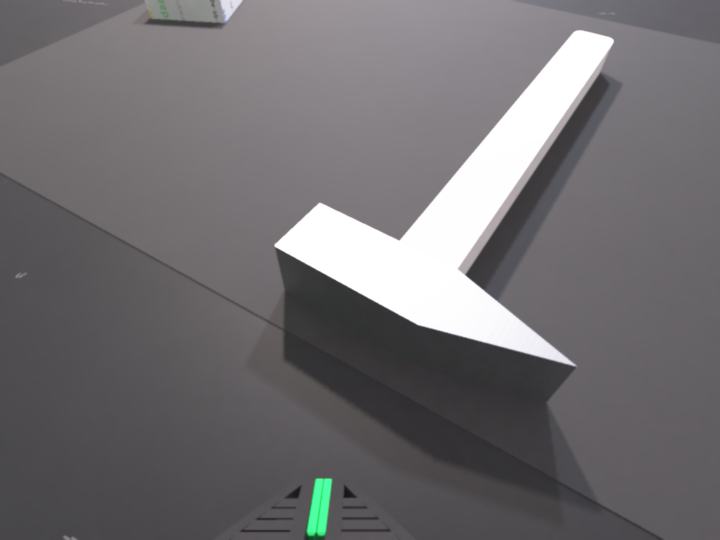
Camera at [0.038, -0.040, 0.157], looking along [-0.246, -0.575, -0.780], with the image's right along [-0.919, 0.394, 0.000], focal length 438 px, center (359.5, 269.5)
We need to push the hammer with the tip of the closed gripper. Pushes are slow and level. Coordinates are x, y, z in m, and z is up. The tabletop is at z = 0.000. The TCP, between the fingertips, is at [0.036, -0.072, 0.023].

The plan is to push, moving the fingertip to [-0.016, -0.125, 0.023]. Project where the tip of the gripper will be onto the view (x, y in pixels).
[402, 287]

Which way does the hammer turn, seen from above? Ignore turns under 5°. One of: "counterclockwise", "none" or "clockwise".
none

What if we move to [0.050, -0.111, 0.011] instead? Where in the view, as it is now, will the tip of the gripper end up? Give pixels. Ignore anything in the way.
[246, 397]

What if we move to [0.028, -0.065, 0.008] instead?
[358, 509]

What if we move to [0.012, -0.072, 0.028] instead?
[401, 445]

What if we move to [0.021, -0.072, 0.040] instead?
[373, 444]
